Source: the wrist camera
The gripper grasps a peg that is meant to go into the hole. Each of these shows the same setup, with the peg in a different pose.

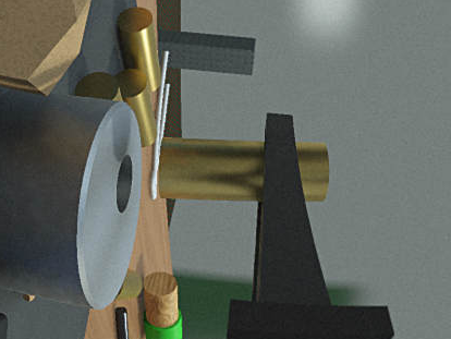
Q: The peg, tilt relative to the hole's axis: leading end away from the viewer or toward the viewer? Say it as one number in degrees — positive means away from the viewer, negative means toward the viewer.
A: -4.2
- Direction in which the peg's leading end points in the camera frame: [-0.99, -0.04, -0.11]

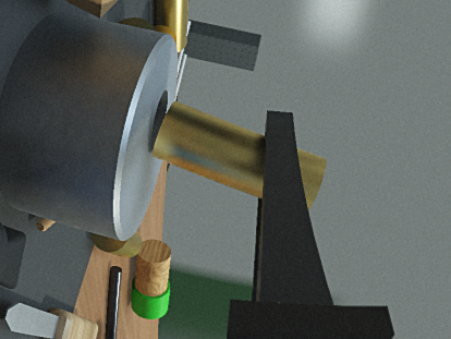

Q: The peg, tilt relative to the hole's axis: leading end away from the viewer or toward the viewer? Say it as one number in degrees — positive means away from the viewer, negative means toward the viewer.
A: -1.5
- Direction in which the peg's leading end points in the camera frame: [-0.93, -0.36, -0.02]

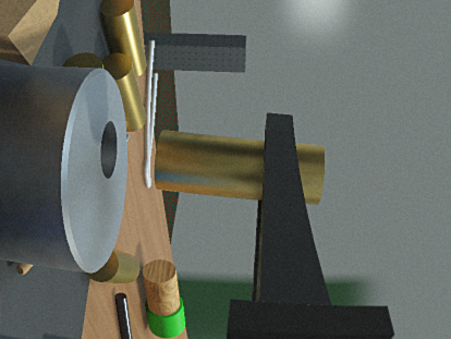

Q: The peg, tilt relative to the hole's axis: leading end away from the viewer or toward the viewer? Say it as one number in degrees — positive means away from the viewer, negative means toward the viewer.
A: 0.0
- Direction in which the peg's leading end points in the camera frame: [-1.00, -0.09, -0.02]

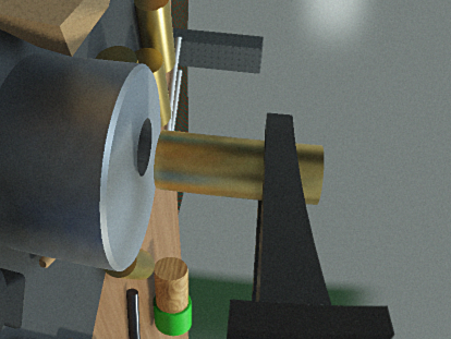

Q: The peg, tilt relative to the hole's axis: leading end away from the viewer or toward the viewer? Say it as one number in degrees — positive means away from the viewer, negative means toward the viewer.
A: 0.1
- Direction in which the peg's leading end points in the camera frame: [-1.00, -0.09, -0.01]

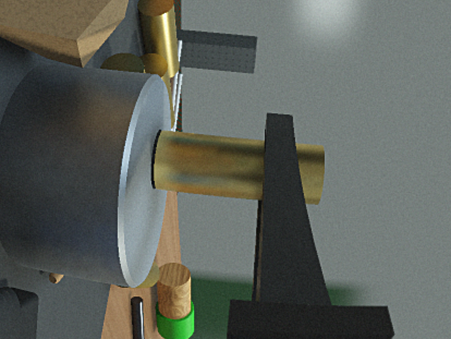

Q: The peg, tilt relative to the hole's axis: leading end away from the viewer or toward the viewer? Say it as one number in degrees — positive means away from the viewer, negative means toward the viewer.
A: 0.1
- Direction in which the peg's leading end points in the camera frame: [-1.00, -0.09, -0.02]

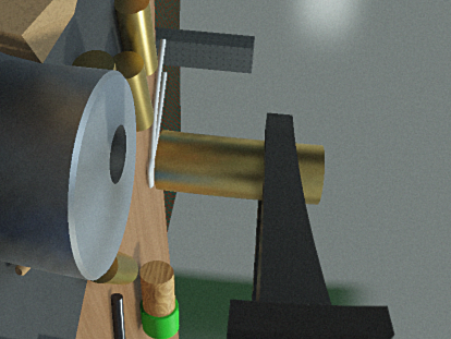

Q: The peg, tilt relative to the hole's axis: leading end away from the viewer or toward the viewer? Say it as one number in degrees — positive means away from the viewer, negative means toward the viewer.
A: 0.0
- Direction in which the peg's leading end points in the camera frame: [-1.00, -0.09, -0.02]

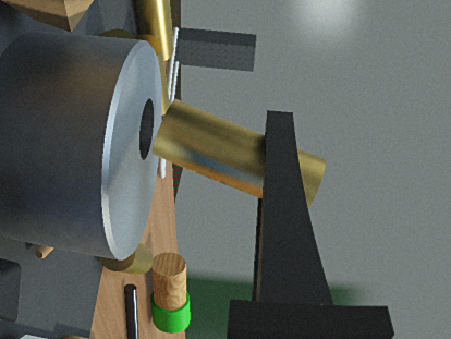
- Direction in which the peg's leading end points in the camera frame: [-0.93, -0.37, -0.01]
